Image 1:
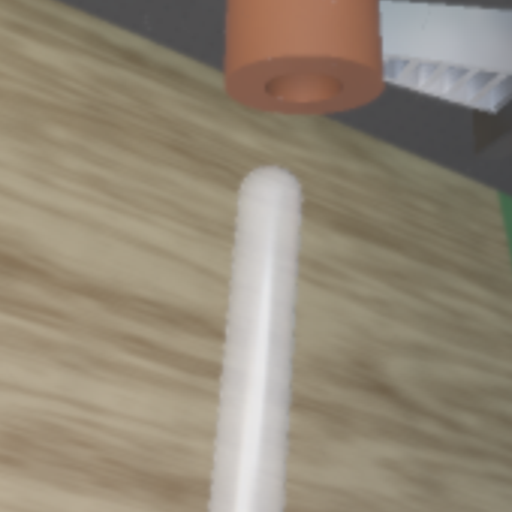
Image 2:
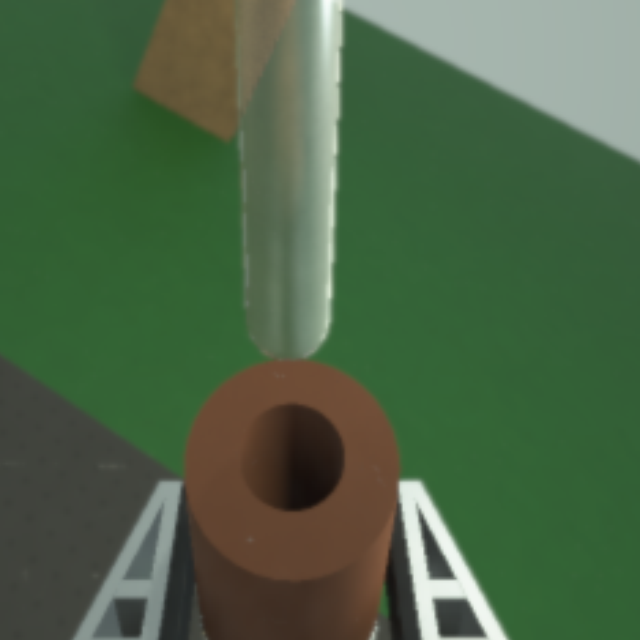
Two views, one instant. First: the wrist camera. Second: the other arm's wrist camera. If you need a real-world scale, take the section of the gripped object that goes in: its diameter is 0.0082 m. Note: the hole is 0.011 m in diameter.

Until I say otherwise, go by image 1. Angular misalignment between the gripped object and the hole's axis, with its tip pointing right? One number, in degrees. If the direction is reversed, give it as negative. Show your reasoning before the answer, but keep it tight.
Tip at [272, 167]
30 mm back along its center line: [253, 418]
If it were straight, that would be at [271, 419]
The difference has a component of 18.2 px left
At about 8.61 px/mm, that's 18.2 / 8.61 = 2.1 mm
Its tail end leans asin(2.1 / 30) = 4° that way, so its tip points right
Answer: 4
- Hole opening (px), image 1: [303, 87]
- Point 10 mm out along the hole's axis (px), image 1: [304, 157]
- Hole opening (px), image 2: [292, 453]
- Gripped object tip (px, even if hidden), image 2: [287, 345]
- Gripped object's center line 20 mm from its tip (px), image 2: [287, 180]
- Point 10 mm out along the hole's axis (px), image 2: [293, 392]
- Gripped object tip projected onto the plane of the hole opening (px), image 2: [286, 414]
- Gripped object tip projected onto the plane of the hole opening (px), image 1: [273, 87]
